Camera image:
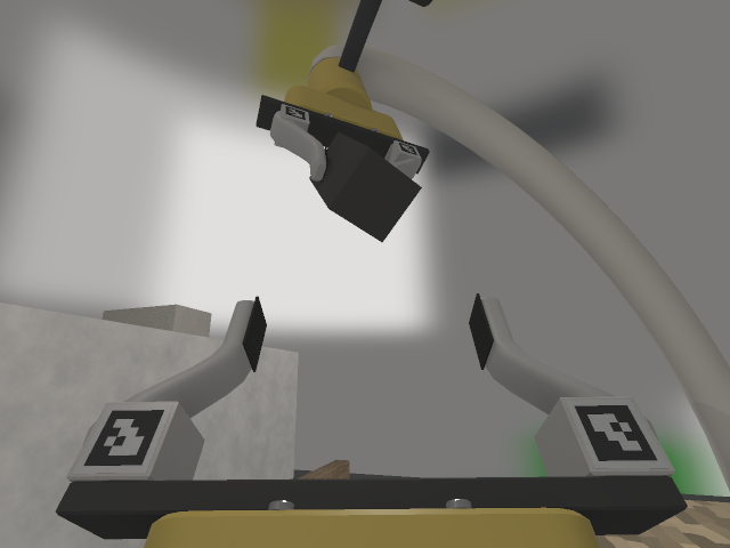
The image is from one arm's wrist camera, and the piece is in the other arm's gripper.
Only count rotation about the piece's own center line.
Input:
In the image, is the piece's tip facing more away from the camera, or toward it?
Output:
toward

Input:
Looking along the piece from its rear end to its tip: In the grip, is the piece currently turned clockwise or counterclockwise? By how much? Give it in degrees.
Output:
counterclockwise, 19°

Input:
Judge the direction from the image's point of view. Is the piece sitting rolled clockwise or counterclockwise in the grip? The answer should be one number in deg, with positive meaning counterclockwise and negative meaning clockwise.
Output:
-19
